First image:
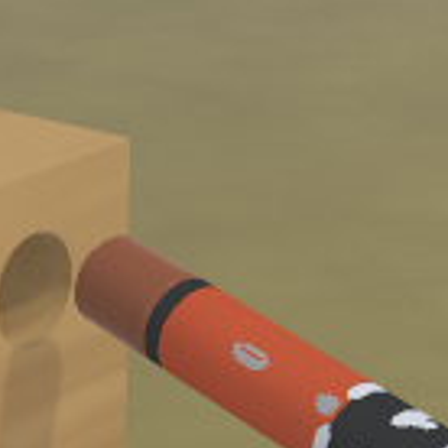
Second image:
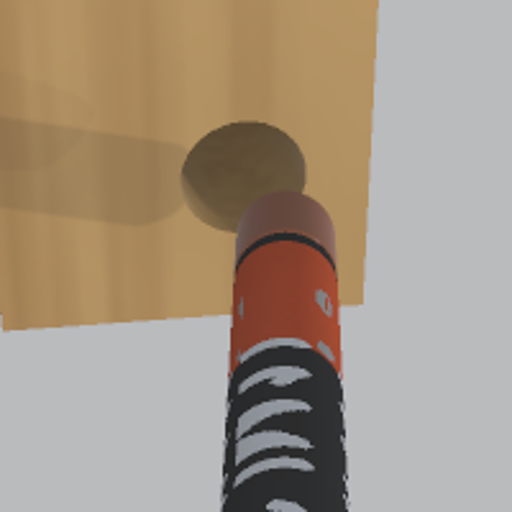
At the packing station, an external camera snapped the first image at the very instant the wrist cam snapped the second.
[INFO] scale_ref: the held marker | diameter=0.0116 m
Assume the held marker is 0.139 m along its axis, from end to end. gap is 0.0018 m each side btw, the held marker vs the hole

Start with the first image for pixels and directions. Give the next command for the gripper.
Tilt the held marker's tail end 13° toward the top of the picture and 7° further from the camera, pivoting on its leading end. Move the held marker 4 mm toward the bottom of the picture. Then push it straight in.
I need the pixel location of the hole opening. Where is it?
(34, 290)
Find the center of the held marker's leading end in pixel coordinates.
(105, 275)
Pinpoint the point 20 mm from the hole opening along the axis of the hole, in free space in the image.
(162, 326)
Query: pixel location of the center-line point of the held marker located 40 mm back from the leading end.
(336, 421)
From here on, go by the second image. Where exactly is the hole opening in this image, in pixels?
(243, 178)
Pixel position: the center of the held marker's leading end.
(285, 235)
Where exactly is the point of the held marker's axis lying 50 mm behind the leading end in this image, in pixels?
(285, 426)
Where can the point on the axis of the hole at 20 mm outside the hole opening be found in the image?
(268, 271)
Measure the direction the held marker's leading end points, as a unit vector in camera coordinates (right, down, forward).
[-0.01, -0.52, 0.85]
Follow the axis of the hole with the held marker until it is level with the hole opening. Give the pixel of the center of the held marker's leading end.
(273, 191)
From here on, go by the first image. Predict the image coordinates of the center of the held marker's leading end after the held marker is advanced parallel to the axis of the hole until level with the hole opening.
(45, 258)
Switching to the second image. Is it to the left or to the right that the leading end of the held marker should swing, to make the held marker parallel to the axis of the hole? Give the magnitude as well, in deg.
left, 6°
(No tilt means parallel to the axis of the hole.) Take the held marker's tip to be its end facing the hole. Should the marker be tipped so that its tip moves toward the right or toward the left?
Its tip should move toward the left.
